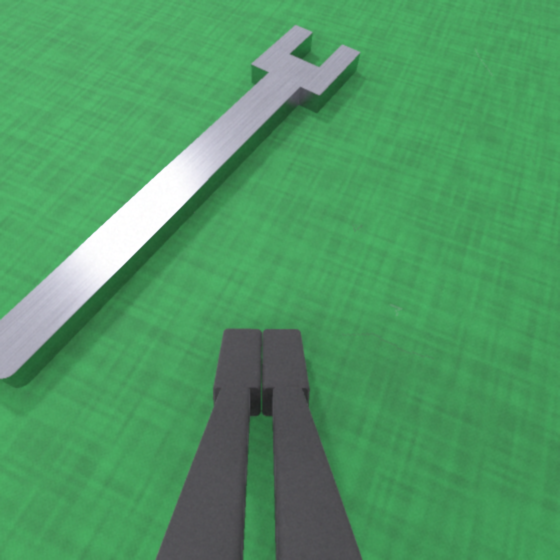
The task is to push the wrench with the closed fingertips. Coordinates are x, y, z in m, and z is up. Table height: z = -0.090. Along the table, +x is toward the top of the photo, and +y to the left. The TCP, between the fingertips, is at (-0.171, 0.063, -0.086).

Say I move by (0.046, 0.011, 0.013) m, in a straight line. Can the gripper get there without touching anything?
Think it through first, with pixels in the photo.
Path of the gripper's tip: (262, 341) to (228, 186)
Height above the table: 0.004 m to 0.017 m
Nothing is in the way.
Answer: Yes

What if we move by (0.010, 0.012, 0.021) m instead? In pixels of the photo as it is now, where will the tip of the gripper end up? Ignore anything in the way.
(213, 271)

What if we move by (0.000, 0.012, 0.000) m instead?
(220, 341)
